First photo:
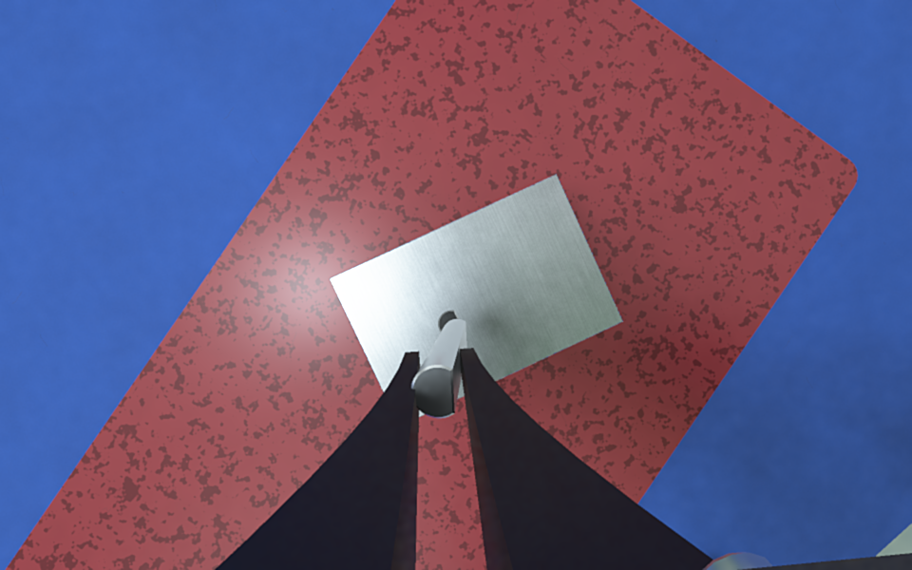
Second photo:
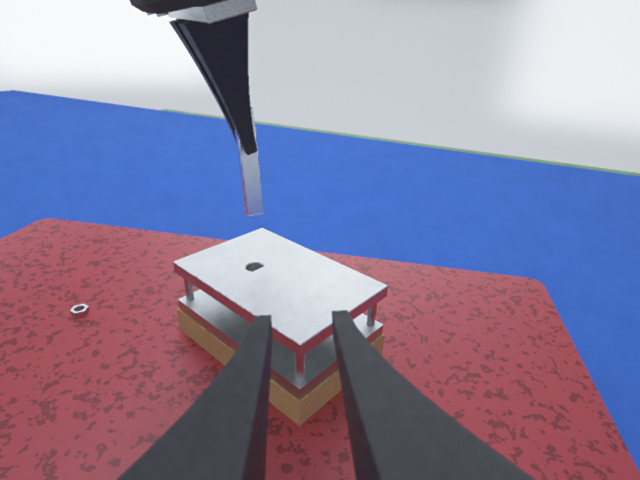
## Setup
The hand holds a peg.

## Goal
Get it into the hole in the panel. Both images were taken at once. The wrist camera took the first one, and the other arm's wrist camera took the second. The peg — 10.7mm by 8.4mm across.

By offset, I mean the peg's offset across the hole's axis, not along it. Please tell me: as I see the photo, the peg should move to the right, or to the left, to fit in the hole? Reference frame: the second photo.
To the left
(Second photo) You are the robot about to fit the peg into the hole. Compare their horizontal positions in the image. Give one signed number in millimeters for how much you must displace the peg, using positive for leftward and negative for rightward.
+1.1 mm
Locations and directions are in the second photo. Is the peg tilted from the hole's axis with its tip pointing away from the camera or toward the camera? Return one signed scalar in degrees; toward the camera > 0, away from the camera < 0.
5
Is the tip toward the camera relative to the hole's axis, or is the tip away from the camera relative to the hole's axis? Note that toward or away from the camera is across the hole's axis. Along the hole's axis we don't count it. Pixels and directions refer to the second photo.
Toward
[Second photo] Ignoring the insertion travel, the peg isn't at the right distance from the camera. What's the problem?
It's too close to the camera.
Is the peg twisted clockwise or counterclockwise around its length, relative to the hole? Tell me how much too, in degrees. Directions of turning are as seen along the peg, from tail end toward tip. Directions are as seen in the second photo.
Clockwise, 22°
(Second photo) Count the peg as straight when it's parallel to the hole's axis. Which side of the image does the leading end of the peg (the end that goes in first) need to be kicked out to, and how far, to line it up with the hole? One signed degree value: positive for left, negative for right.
4°
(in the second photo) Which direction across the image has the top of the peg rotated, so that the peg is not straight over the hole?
Left
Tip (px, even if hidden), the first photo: (457, 334)
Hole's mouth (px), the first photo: (451, 324)
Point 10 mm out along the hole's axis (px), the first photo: (452, 326)
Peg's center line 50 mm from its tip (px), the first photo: (442, 379)
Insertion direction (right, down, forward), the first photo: [-0.03, -0.02, 1.00]
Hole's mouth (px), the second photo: (254, 266)
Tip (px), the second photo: (254, 213)
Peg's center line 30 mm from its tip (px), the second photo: (248, 161)
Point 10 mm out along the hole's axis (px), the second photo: (254, 252)
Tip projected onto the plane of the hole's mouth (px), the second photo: (256, 267)
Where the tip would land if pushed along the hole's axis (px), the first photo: (454, 322)
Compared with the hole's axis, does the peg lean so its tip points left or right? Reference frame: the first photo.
Right
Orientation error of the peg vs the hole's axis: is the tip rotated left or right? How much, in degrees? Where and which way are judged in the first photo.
Right, 6°
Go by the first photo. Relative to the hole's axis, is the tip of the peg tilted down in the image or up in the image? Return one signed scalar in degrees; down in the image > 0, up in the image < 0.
-3
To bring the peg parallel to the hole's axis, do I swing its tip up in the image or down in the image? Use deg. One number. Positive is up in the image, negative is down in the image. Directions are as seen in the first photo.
-3
